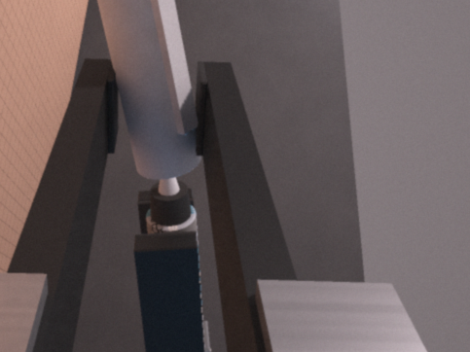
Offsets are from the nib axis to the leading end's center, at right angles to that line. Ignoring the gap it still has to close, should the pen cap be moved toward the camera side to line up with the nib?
No

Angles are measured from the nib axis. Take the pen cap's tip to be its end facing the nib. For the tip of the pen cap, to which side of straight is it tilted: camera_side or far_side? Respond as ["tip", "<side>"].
["tip", "camera_side"]

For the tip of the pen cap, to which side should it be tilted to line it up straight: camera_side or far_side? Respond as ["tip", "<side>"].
["tip", "far_side"]

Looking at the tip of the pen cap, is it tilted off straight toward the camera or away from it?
Toward

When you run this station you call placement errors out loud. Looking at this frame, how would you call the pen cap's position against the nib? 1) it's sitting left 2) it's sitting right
2

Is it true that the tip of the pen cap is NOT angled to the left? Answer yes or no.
yes
